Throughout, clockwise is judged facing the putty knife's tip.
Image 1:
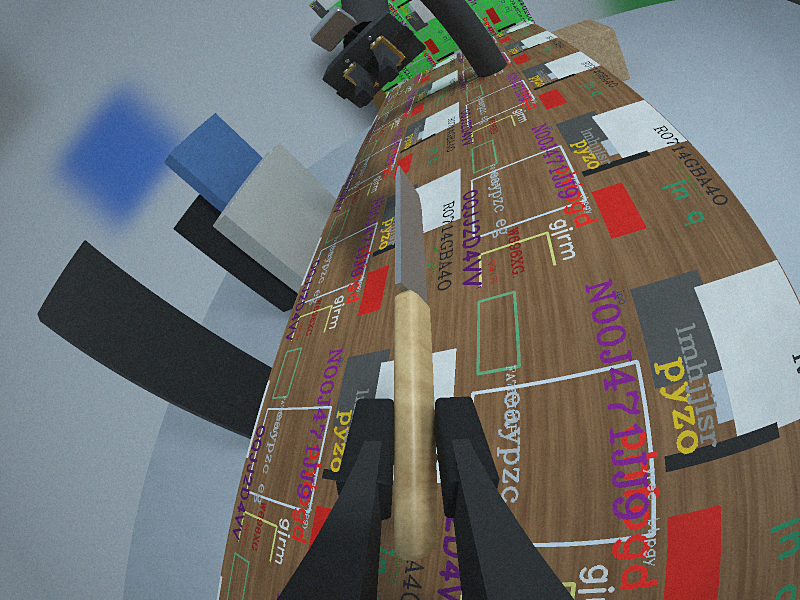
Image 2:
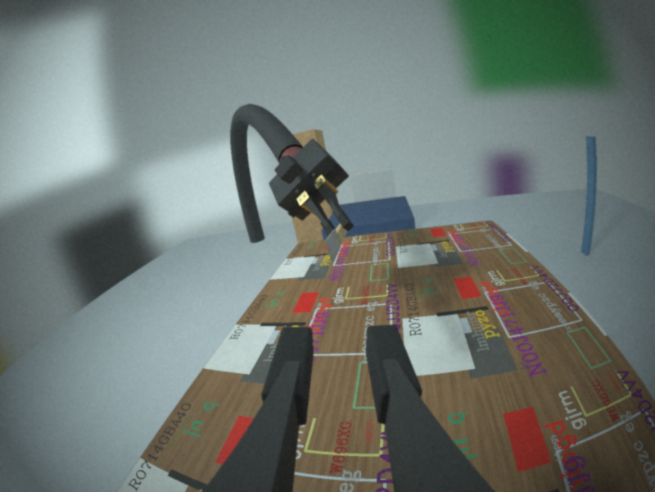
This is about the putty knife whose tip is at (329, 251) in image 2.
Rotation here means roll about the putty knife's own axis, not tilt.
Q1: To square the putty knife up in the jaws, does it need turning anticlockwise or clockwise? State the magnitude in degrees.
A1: 26 degrees anticlockwise

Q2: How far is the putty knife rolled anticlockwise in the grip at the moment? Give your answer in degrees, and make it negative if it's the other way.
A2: -26
